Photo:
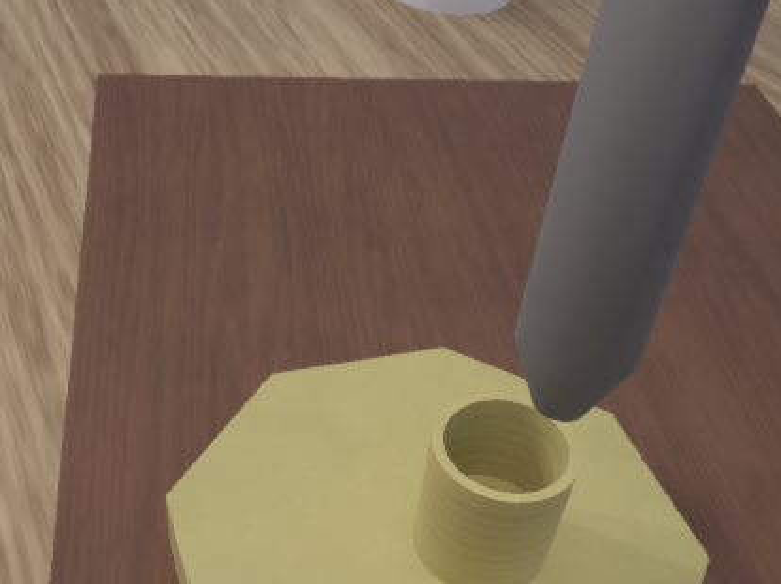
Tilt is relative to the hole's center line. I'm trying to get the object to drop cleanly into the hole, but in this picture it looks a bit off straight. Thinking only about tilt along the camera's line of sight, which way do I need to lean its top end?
Toward the camera
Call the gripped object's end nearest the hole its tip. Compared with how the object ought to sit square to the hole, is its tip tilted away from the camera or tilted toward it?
Toward it
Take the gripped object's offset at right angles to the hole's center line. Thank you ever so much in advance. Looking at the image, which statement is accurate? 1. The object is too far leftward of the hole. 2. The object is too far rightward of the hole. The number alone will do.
2
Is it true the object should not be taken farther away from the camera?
Yes
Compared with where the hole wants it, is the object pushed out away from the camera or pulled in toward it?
Pushed out
